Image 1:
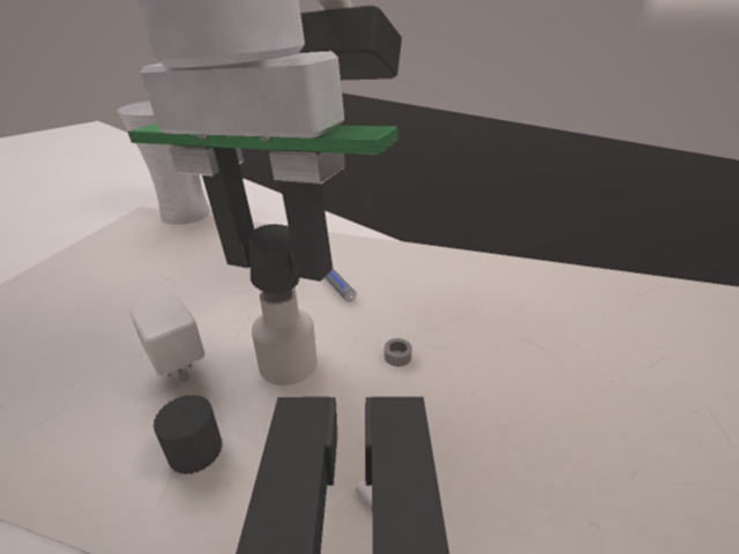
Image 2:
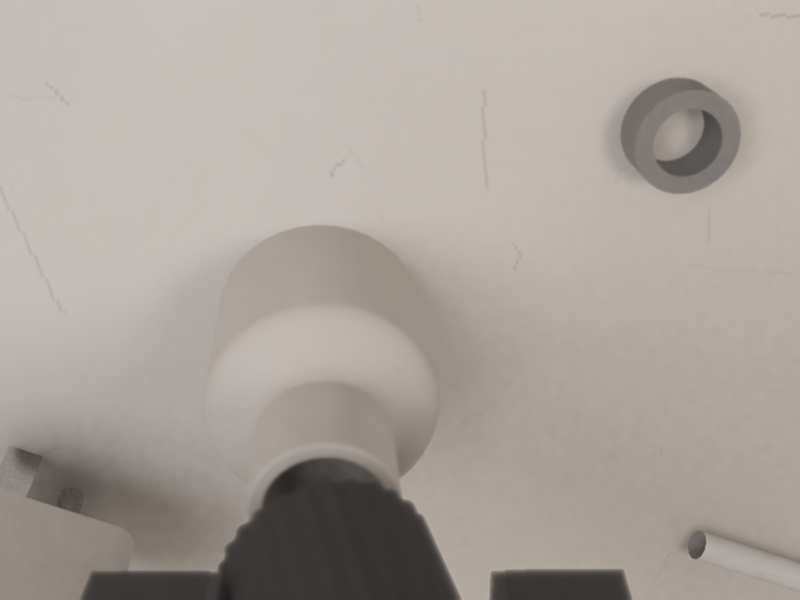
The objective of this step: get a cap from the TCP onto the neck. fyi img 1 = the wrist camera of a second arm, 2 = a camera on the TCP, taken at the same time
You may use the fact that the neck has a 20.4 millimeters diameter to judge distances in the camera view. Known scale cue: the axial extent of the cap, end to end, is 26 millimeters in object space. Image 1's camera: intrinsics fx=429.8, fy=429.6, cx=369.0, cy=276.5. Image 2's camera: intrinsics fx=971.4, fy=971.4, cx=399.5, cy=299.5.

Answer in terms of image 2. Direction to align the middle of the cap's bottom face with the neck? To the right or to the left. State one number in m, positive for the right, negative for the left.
0.000

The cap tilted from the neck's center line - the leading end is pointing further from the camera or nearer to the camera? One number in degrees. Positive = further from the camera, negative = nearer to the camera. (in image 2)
0

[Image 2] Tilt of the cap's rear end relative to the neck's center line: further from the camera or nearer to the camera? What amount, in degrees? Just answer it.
0°

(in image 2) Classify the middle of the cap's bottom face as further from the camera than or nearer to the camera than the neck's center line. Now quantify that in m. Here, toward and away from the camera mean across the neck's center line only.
0.000 m

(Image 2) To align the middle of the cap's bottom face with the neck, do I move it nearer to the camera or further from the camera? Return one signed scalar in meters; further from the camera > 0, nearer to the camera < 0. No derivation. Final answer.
0.000

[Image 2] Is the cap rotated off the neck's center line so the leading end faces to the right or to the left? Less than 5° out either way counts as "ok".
Left

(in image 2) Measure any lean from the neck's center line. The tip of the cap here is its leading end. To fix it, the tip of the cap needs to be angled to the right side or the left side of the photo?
It needs to be angled to the right side.
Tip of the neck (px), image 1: (277, 293)
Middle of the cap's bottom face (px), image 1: (275, 277)
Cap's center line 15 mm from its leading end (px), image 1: (275, 255)
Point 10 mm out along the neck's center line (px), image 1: (275, 278)
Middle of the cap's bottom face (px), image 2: (327, 569)
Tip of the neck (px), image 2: (325, 509)
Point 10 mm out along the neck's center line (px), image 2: (326, 561)
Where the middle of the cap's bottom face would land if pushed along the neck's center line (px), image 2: (325, 511)
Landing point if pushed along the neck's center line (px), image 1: (277, 294)

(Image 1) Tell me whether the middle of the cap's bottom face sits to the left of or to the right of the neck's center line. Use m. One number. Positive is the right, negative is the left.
0.000
